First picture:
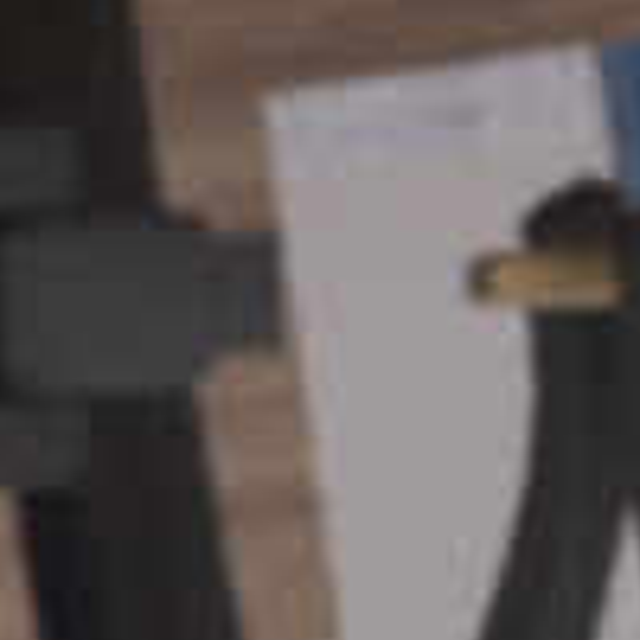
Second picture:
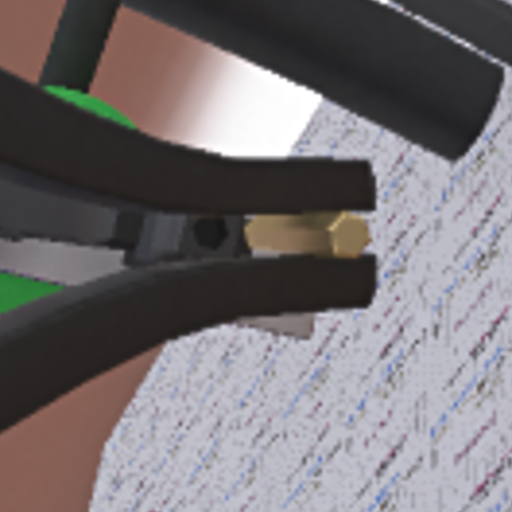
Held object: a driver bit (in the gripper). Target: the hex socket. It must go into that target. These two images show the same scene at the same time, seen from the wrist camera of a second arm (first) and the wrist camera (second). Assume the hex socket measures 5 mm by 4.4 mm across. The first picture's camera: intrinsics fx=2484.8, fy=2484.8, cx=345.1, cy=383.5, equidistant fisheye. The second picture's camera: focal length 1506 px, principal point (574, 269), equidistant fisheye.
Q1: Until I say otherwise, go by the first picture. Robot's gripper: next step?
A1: It's lined up and straight, so slide it straight in.
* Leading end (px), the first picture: (480, 280)
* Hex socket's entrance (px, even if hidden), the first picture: (246, 292)
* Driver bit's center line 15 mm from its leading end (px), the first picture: (601, 274)
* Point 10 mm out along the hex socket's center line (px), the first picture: (347, 287)
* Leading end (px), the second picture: (262, 233)
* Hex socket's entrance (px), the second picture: (210, 231)
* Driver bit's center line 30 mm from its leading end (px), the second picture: (349, 235)
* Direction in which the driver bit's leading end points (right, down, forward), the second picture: [-0.47, -0.03, 0.88]
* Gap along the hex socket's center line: 24.6 mm
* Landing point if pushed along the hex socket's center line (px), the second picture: (210, 230)
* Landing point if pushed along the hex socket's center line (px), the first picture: (246, 292)
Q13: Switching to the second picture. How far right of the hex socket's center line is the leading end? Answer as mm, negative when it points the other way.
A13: 0.0
